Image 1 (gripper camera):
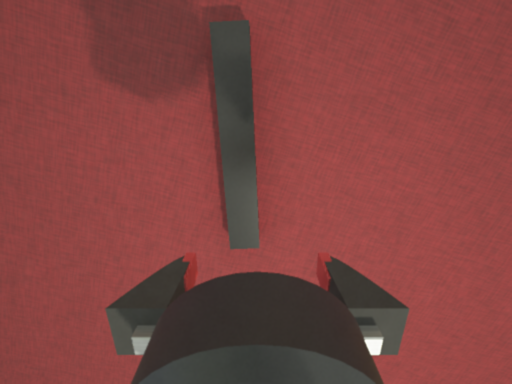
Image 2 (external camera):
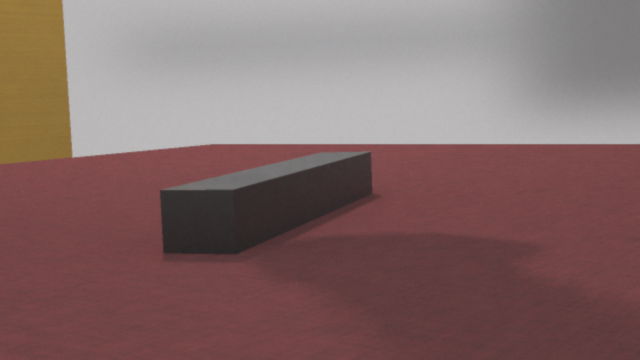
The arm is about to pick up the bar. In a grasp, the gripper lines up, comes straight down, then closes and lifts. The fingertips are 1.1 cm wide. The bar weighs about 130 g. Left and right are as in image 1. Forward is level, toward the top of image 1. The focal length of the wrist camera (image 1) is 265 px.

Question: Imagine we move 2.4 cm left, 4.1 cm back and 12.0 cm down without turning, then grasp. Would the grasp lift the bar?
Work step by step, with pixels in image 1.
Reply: Open fingertips: (202, 225) and (264, 225)
Their height above the table: 1.7 cm
Way in: clear.
The fingers overlap it by 0.7 cm from their tips.
Width at the pads: 2.9 cm
Once gripped, the pads press on it head-on.
Weight: about 130 g
Center of mass: (238, 149), 7.5 cm horizontally from the middle of where it's gripped
The pads can hold that.
Answer: Yes
